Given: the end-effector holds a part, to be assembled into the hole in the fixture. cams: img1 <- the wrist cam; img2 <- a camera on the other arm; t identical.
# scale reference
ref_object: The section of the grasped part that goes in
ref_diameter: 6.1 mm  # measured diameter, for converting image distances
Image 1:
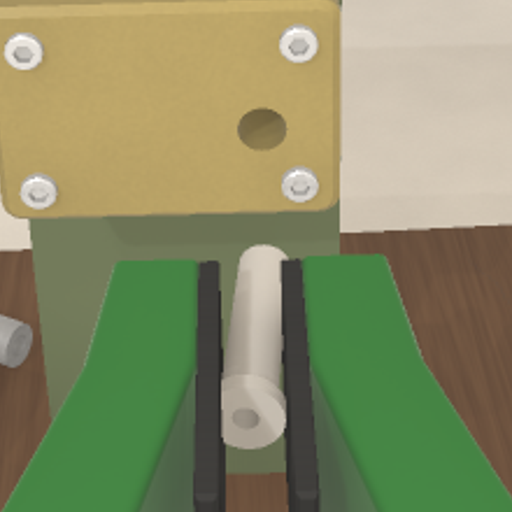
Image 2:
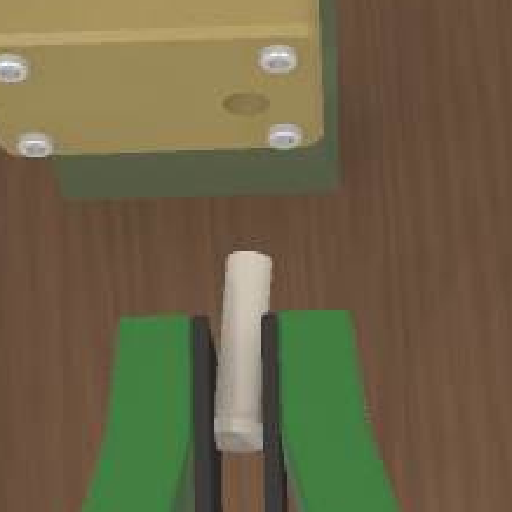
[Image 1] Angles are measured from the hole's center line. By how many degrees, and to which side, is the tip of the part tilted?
6° to the right
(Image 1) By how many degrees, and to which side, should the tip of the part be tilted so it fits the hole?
6° to the left
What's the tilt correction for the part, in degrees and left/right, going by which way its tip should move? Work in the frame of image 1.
6° left
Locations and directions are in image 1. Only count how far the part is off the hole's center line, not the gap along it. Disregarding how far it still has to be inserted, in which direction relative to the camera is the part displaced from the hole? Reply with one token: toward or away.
away
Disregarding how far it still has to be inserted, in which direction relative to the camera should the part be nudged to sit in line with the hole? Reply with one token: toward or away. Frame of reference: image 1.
toward
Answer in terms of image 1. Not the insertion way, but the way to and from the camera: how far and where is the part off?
7.3 mm too far from the camera
